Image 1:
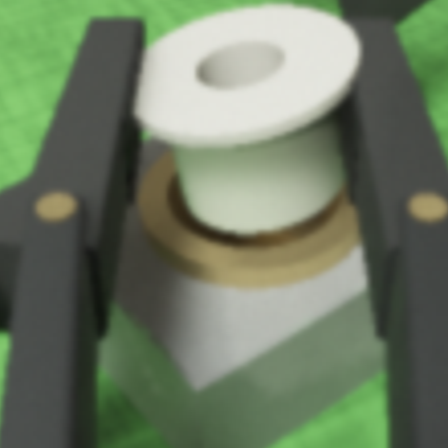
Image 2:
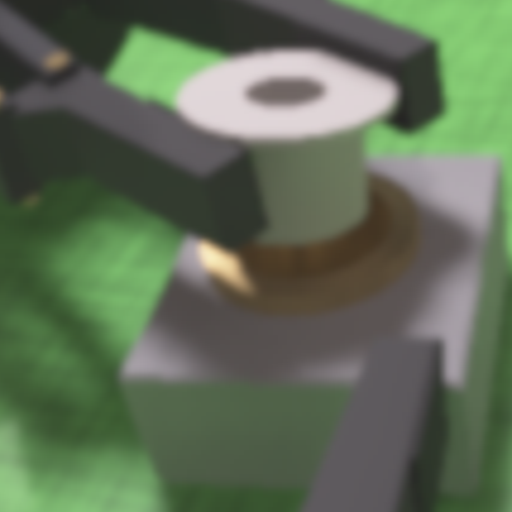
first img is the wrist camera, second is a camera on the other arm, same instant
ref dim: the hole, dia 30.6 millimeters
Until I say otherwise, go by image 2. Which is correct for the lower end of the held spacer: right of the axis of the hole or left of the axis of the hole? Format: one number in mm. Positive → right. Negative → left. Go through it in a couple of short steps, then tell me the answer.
Lower end at [290, 206], hole at [309, 226]
Gap along the axis ≈ 4.6 mm
Pushed straight in, it lands at [294, 226]
Its miss has a component of 15.3 px left
Scale that way ≈ 5.47 px/mm
Offset = 15.3 / 5.47 = 2.8 mm
Answer: -2.8
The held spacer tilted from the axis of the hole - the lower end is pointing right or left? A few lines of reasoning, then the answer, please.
Lower end at [290, 206]
20 mm back along its center line: [286, 103]
If it were straight, that would be at [271, 109]
The difference has a component of 15.4 px right
At about 5.83 px/mm, that's 15.4 / 5.83 = 2.6 mm
Its top leans asin(2.6 / 20) = 7° that way, so its lower end points left
Answer: Left
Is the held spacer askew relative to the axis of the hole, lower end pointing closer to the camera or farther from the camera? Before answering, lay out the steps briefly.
Lower end at [290, 206]
20 mm back along its center line: [286, 103]
If it were straight, that would be at [271, 109]
The difference has a component of 4.5 px farther from the camera
At about 2.73 px/mm, that's 4.5 / 2.73 = 1.6 mm
Its top leans asin(1.6 / 20) = 5° that way, so its lower end points closer to the camera
Answer: Closer
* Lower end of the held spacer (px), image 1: [264, 176]
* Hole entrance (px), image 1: [254, 190]
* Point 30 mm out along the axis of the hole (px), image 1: [249, 38]
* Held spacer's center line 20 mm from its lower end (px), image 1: [242, 76]
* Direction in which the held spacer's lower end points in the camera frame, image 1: [0.19, 0.87, 0.45]
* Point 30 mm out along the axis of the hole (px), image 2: [283, 81]
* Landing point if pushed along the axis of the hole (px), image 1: [265, 198]
